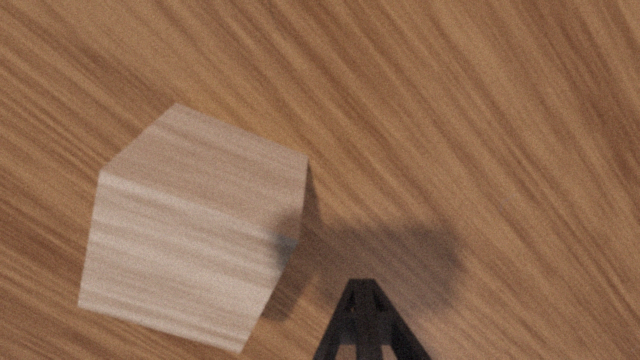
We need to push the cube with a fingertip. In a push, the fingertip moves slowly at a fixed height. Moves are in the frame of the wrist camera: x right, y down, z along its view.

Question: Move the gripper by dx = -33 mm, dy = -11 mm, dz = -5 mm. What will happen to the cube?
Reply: It slides along with almost no turn.

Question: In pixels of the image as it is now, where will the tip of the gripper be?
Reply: (253, 255)
